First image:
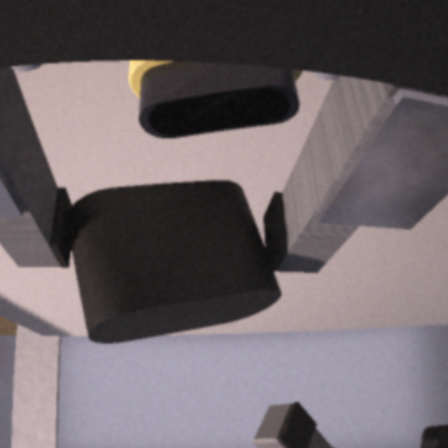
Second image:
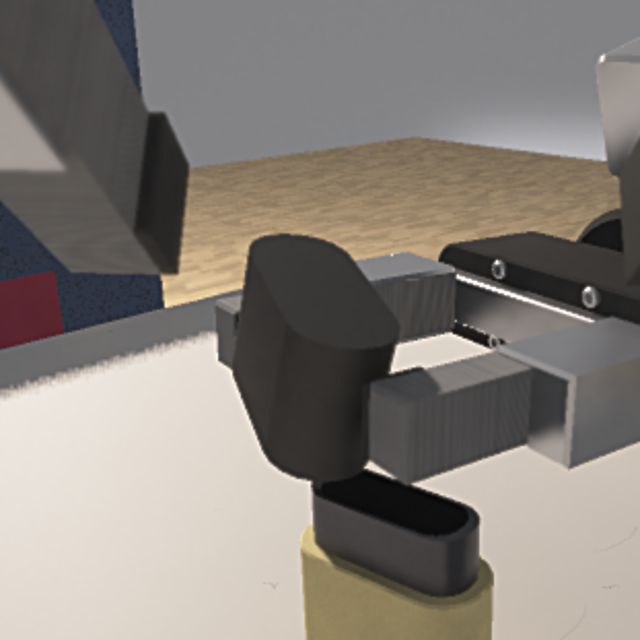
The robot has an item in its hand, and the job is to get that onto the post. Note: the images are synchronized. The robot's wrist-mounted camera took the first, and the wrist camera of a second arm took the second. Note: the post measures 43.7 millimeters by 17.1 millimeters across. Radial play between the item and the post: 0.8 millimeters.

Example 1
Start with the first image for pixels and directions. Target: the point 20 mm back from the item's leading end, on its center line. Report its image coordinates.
(176, 272)
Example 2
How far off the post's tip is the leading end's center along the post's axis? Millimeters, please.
21.5 mm
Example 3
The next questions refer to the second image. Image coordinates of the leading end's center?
(297, 410)
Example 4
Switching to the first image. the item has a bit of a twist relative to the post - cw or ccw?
cw
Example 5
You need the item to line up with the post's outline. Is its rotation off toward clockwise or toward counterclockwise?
It's off toward clockwise.
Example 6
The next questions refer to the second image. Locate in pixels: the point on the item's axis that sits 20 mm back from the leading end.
(311, 335)
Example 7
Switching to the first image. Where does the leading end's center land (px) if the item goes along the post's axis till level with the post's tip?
(159, 142)
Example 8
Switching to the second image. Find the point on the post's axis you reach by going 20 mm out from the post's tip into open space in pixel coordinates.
(391, 422)
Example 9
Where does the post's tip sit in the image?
(392, 500)
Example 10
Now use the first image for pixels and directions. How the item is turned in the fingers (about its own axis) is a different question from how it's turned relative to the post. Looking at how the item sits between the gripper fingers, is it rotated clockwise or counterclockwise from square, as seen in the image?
Clockwise
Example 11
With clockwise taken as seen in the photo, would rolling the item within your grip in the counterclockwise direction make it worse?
No
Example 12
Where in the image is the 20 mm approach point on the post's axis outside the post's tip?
(222, 176)
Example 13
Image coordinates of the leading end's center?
(158, 207)
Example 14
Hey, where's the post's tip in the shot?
(218, 113)
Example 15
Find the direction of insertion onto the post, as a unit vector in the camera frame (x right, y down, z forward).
[0.00, -0.96, 0.27]
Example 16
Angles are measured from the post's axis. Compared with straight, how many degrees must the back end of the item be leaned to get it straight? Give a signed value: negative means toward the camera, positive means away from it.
+4°
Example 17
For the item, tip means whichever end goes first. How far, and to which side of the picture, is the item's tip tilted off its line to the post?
15° to the left
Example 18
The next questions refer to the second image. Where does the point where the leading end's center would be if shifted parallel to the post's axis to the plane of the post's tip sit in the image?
(302, 493)
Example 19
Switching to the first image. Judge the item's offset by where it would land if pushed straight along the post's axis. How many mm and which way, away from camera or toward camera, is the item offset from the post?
13.9 mm away from the camera.
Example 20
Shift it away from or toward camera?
Toward
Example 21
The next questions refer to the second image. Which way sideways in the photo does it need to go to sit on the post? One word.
right
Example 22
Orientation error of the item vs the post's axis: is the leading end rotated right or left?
left
